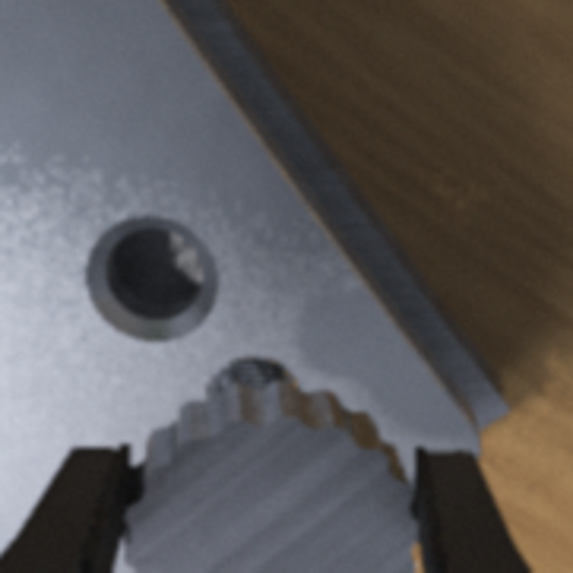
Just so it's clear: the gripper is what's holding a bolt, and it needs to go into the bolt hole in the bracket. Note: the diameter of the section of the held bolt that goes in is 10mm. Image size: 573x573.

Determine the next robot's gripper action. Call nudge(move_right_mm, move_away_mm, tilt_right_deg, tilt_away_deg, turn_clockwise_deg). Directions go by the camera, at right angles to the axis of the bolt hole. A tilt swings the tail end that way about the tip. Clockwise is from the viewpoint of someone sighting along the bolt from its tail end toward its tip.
nudge(-14.2, -2.4, -7, 1, 0)

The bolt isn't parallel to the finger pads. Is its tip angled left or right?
left
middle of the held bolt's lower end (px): x=253, y=397
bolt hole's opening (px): x=151, y=280
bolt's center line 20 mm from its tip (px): x=265, y=488
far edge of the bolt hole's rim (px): x=138, y=323
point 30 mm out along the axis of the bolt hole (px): x=105, y=378
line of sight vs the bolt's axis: 25°
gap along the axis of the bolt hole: 18.2 mm
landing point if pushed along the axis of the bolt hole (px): x=264, y=335
